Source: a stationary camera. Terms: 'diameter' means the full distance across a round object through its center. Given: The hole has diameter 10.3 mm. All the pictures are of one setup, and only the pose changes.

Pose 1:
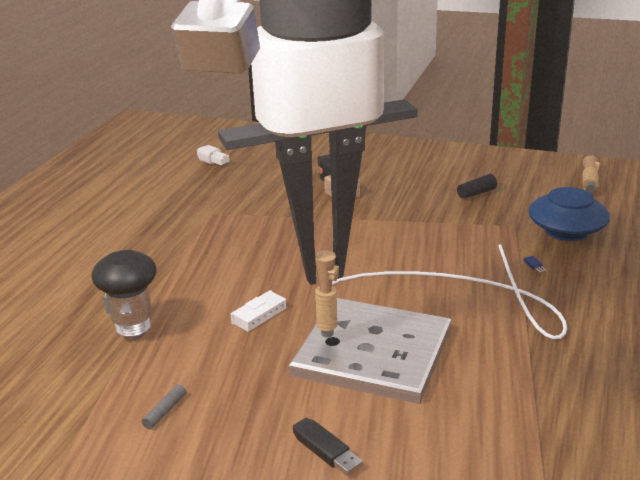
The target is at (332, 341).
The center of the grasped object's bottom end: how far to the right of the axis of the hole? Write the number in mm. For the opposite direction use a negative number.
-3.4

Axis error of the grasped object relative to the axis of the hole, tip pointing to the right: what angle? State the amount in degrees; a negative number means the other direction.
0

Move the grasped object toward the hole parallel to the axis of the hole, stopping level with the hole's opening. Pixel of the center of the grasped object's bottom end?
(327, 340)

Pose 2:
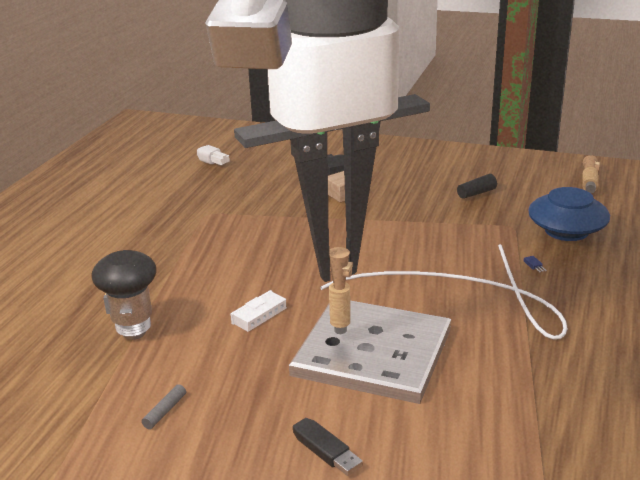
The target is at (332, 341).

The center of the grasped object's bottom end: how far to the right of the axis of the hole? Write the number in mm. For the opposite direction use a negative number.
5.6

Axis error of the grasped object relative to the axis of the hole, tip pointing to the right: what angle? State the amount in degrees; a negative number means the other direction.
0

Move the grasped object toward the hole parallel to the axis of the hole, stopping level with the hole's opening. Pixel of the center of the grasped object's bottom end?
(340, 339)

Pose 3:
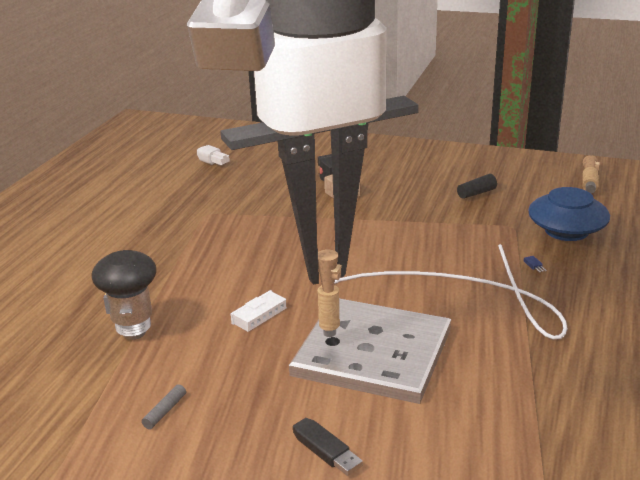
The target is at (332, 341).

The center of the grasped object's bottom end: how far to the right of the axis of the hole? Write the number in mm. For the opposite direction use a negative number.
-1.8

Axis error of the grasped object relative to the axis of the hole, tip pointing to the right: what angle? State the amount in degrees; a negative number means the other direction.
0

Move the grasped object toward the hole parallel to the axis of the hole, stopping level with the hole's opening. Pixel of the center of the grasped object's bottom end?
(330, 342)

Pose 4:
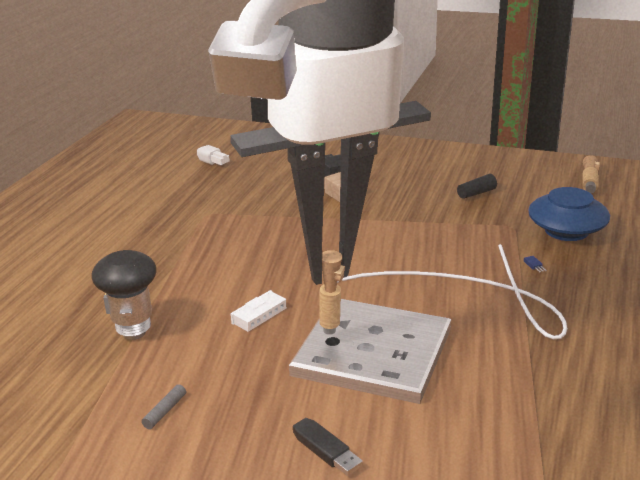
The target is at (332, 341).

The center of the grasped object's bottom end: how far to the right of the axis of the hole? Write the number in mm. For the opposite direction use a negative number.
-1.9

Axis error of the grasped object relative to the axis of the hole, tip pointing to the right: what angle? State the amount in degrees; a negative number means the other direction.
-2

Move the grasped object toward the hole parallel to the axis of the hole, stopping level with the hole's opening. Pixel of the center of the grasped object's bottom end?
(329, 340)

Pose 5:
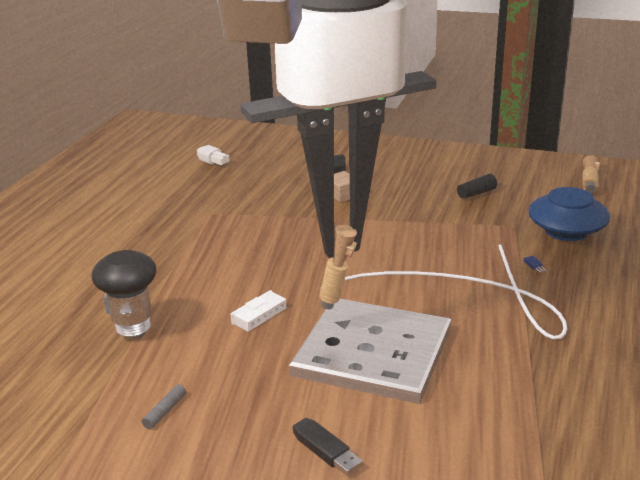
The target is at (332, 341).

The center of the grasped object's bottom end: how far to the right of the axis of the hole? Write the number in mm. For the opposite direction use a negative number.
-2.8

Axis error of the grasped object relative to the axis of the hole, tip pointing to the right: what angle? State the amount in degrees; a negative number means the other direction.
-13

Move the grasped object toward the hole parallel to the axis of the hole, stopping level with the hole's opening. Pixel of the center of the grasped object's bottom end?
(328, 330)
